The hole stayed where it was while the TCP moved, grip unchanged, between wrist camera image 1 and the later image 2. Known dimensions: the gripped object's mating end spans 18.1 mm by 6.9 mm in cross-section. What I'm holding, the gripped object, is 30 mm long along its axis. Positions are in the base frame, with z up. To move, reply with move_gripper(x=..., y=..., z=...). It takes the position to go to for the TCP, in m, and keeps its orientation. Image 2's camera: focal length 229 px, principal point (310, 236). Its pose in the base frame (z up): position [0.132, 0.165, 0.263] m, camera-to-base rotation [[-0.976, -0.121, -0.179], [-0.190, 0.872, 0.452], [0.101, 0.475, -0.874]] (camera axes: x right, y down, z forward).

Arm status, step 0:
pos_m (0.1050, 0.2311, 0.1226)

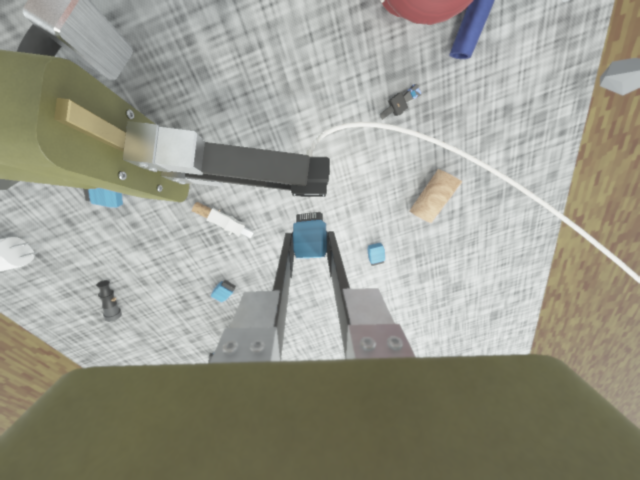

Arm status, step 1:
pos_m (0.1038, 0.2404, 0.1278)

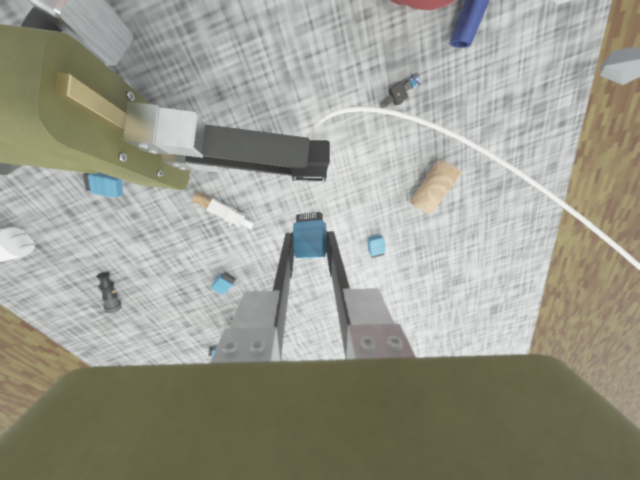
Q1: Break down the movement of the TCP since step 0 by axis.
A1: (-0.0012, 0.0093, 0.0052)
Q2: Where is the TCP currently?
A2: (0.1038, 0.2404, 0.1278)
